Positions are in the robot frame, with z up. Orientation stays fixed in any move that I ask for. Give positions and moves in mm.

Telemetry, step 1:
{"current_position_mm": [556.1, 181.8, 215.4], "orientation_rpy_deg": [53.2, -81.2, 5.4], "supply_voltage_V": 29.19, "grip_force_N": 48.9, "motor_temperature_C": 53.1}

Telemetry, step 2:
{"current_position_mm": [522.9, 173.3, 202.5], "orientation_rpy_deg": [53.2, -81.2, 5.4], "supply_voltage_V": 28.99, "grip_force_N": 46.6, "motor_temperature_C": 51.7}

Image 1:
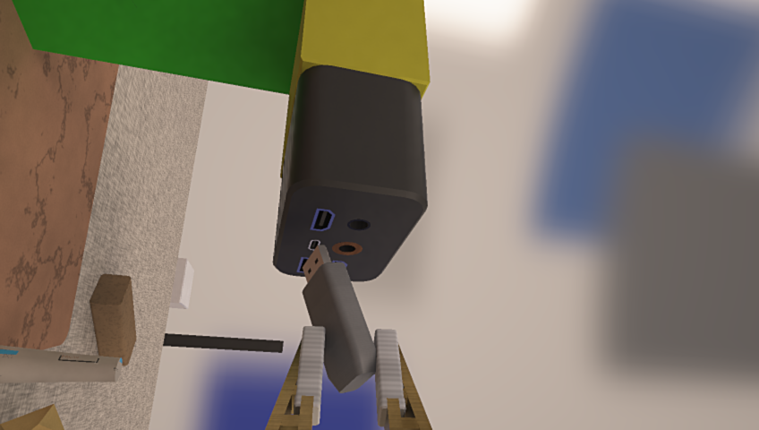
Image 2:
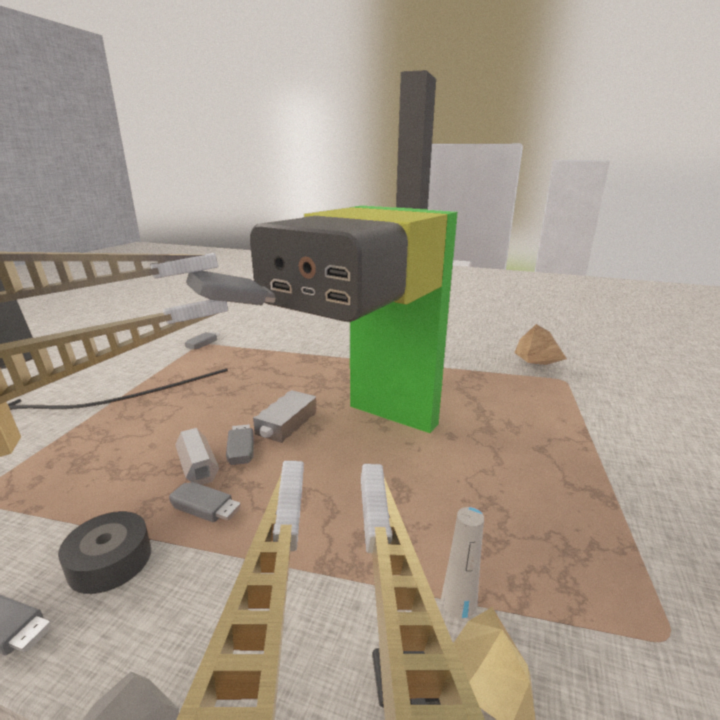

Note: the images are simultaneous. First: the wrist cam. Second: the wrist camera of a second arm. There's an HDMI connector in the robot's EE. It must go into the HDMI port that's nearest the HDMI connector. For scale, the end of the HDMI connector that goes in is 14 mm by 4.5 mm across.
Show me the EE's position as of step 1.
[556.1, 181.8, 215.4]
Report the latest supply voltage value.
28.99 V
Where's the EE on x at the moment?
522.9 mm
